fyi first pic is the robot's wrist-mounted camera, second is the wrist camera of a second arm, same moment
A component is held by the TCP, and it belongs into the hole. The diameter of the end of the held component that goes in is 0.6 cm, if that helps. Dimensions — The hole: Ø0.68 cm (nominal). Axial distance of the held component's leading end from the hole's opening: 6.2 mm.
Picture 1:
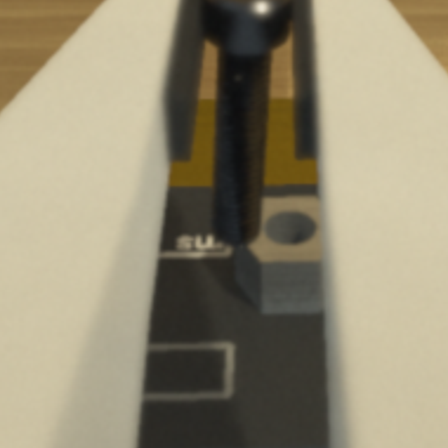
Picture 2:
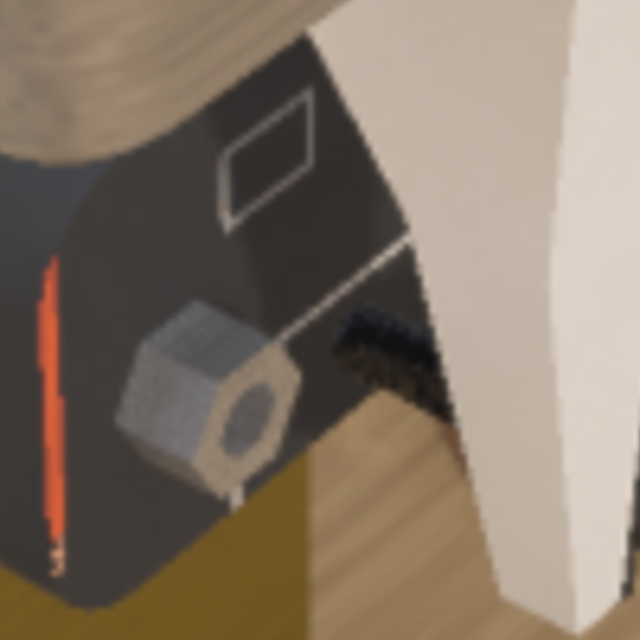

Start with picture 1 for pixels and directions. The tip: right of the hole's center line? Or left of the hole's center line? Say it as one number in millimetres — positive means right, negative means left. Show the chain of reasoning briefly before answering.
Tip at (235, 231), hole at (290, 227)
Gap along the axis ≈ 6.2 mm
Pushed straight in, it lands at (237, 272)
Its miss has a component of 53.7 px left
Scale that way ≈ 8.14 px/mm
Offset = 53.7 / 8.14 = 6.6 mm
Final answer: -6.6
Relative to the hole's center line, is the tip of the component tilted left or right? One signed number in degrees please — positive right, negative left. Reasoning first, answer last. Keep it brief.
Tip at (235, 231)
30 mm back along its center line: (246, 11)
If it were straight, that would be at (226, 2)
The difference has a component of 20.8 px right
At about 9.65 px/mm, that's 20.8 / 9.65 = 2.2 mm
Its tail end leans asin(2.2 / 30) = 4° that way, so its tip points left
Final answer: -4
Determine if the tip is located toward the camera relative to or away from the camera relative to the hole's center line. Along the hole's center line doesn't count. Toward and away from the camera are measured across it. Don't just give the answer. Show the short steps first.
Picture 1: tip at (235, 231), hole at (290, 227)
Picture 2: tip at (356, 335), hole at (248, 420)
Let g be the gap along the axis, d the offset away from picture 1's camera, and s the offset to the right in picture 1
s ≈ -6.6 mm
In picture 1 it looks -0.3 mm out along the axis: 0.78 g + 0.63 d + 0.02 s = -0.3
In picture 2 it looks -10.1 mm across the axis (down is positive): 0.65 d + 0.76 s = -10.1
Solving: g = 6.1 mm, d = -7.8 mm
Final answer: Toward
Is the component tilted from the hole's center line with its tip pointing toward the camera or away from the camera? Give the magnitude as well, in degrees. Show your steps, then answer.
If it were straight, the component would be seen about 51° from end-on
It's seen about 47° from end-on
Its tail end leans 51 - 47 = 4° toward the camera, so its tip points away from the camera
Final answer: Away, 4°
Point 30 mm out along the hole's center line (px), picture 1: (287, 18)
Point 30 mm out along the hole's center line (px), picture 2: (547, 577)
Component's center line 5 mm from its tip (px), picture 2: (403, 359)
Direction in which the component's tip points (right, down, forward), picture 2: [-0.71, -0.34, 0.62]
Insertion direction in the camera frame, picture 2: [-0.76, -0.36, 0.54]
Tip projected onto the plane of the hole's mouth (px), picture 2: (296, 305)
